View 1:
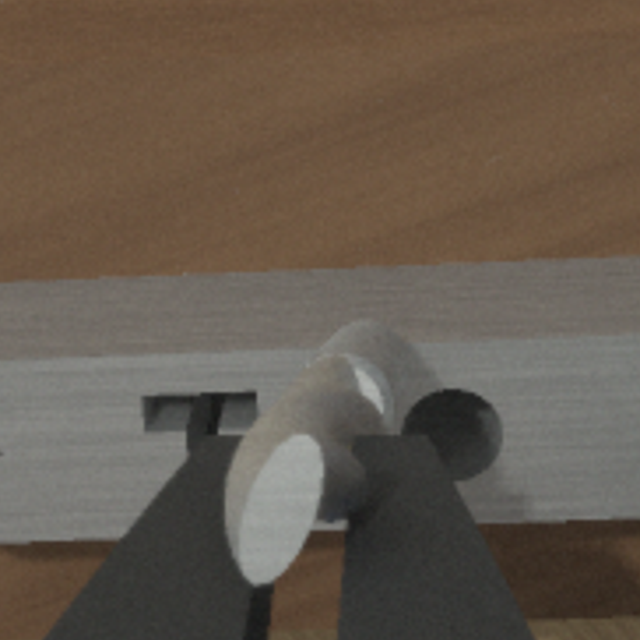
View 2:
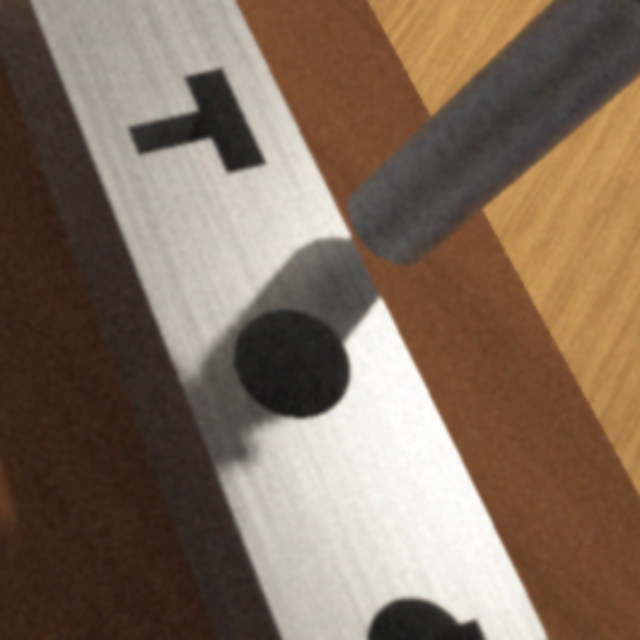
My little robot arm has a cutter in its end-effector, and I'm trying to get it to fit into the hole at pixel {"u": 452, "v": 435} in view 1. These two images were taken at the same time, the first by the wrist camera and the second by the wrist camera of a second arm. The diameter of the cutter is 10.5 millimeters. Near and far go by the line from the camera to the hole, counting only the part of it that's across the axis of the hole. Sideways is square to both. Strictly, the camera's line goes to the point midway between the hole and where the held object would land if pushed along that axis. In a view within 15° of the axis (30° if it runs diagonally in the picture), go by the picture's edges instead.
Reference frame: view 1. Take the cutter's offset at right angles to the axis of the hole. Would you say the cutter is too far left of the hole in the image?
Yes
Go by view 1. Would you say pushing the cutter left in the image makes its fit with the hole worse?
Yes
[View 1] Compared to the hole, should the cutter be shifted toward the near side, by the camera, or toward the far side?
Toward the far side, 13.2 mm.
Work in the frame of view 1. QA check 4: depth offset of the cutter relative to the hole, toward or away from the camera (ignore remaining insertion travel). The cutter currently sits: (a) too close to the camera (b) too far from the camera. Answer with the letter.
a
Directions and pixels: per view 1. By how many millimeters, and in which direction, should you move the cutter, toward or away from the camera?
13.2 mm away from the camera
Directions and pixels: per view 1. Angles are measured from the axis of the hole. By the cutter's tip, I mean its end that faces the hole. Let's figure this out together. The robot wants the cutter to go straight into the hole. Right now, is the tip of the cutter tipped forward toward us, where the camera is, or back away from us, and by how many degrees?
Back away from us, 21.4 degrees.
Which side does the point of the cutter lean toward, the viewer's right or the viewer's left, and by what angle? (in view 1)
The viewer's right, 2.2°
